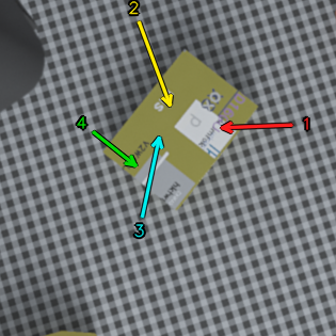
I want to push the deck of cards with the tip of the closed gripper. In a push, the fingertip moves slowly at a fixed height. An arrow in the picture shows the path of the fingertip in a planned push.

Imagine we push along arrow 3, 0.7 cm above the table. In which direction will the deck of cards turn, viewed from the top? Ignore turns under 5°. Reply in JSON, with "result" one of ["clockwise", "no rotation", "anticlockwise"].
{"result": "clockwise"}

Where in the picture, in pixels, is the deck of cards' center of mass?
(181, 129)

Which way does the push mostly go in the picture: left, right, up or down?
up

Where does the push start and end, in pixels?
From (142, 216) to (159, 138)
